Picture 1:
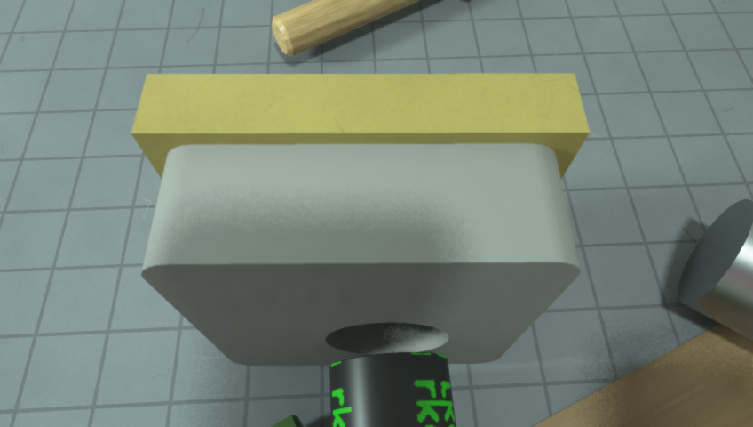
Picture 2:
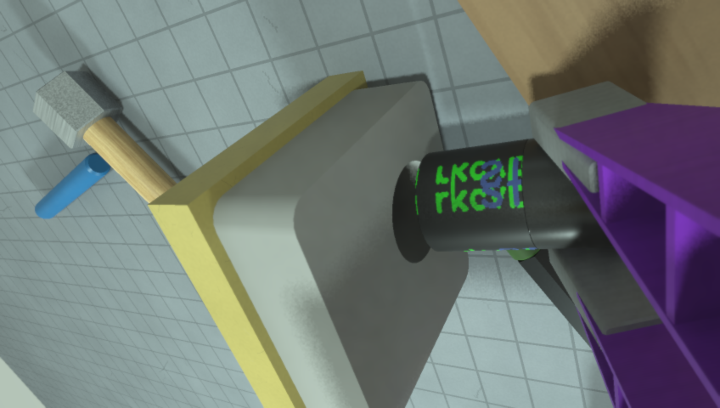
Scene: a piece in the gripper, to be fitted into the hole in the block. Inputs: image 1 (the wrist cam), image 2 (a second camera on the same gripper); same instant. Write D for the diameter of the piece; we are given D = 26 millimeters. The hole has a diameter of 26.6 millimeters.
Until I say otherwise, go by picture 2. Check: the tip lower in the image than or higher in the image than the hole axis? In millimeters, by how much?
2.6 mm higher
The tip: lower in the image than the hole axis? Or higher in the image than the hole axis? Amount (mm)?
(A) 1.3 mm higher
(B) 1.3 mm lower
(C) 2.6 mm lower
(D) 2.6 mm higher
D
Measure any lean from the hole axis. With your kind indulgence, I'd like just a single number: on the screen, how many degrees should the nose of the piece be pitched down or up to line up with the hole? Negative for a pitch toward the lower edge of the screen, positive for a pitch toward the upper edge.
+5°
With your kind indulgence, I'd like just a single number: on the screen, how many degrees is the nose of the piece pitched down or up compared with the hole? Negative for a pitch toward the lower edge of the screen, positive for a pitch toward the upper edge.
-5°
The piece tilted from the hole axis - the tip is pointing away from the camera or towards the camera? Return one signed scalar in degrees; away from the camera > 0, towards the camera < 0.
-1
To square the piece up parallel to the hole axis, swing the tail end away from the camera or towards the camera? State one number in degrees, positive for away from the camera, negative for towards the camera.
-1
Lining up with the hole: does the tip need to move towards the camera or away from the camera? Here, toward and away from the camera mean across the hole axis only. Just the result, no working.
towards
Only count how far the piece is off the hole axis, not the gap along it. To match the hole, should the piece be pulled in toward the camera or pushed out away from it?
Pulled in
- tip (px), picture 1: (388, 362)
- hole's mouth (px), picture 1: (387, 340)
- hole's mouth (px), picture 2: (416, 211)
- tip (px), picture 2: (435, 202)
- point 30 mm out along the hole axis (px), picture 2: (536, 214)
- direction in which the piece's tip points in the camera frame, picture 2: [-0.85, 0.07, 0.52]
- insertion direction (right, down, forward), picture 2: [-0.84, -0.01, 0.54]
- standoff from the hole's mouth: 3.7 mm
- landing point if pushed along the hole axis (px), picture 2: (422, 201)
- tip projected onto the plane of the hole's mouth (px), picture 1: (388, 345)
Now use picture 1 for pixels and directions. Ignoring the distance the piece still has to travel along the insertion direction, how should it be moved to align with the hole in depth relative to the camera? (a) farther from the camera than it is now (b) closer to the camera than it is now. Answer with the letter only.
b
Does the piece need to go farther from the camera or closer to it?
Closer to the camera, by 4.3 mm.
